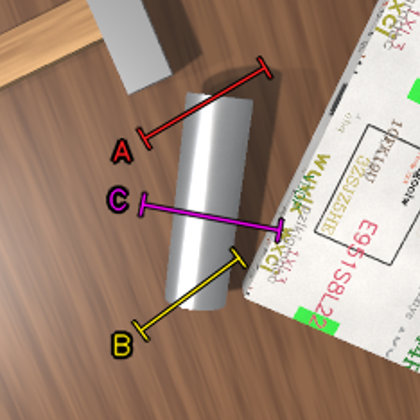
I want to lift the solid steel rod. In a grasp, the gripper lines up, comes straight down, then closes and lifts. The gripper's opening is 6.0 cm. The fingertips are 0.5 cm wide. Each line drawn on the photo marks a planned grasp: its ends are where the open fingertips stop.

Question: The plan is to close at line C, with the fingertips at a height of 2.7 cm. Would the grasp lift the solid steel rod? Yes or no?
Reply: No
